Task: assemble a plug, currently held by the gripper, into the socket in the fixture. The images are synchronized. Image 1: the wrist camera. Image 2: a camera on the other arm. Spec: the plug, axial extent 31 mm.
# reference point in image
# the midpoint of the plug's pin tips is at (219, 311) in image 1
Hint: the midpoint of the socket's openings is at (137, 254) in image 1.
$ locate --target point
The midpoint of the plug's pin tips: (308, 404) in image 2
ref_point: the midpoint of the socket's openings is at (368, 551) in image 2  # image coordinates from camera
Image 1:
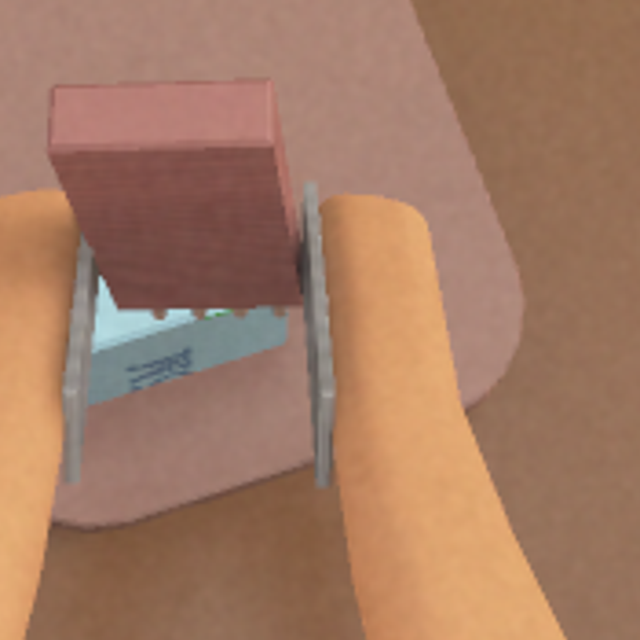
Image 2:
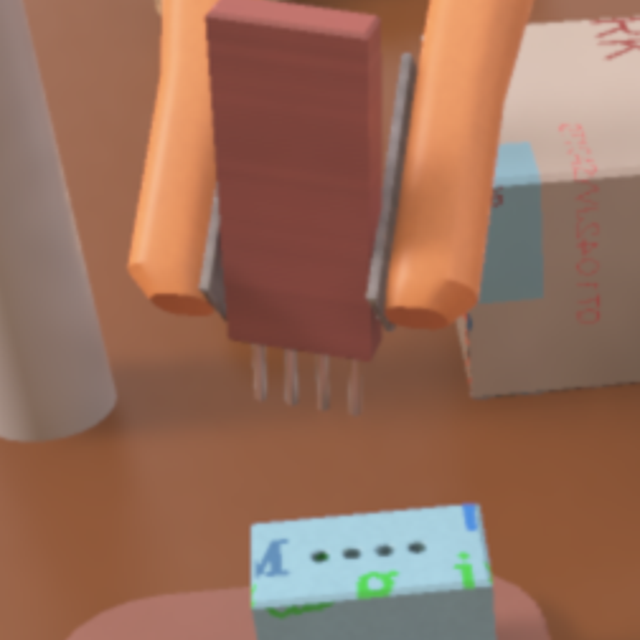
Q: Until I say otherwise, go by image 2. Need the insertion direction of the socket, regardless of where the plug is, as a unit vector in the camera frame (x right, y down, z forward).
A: [0.01, 0.74, 0.67]
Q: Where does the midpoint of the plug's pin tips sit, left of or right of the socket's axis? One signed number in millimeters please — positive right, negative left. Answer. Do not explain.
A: -3.3
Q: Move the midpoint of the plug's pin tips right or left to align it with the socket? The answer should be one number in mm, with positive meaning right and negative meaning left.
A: +3.3
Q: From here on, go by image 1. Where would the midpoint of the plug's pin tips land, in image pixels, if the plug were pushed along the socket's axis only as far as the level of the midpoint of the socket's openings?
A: (221, 351)
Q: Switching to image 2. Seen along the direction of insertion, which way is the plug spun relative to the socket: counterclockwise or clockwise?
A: It's spun clockwise.
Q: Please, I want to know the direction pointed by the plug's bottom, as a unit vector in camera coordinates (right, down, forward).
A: [-0.07, 0.73, 0.68]
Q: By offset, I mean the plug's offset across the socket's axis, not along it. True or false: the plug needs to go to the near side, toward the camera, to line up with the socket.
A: True
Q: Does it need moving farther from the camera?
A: No.
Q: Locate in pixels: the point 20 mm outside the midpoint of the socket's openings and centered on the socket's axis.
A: (343, 327)
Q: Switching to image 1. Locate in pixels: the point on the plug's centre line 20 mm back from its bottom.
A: (184, 195)
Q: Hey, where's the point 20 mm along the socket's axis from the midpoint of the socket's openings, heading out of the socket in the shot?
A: (121, 143)
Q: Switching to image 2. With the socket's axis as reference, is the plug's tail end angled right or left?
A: right
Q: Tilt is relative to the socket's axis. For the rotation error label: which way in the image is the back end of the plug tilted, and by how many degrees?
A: Right, 4.5°
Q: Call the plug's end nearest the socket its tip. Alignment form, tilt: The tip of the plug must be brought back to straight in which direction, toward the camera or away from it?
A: The tip must be brought back 2.2° toward the camera.
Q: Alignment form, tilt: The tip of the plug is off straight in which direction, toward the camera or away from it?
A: The tip is off straight by 2.2° away from the camera.
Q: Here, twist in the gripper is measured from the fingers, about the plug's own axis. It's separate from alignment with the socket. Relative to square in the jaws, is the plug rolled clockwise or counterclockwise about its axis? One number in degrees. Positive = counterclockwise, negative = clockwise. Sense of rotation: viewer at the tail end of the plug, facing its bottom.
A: -0.1
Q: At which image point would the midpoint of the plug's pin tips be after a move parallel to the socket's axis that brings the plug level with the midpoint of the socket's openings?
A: (320, 496)
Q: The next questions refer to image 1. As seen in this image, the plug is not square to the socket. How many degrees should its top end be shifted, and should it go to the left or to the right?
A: 4.9 degrees, to the right
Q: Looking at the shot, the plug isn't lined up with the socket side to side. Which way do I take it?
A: Left
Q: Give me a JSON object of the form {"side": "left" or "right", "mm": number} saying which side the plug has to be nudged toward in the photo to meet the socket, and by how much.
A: {"side": "left", "mm": 5.1}
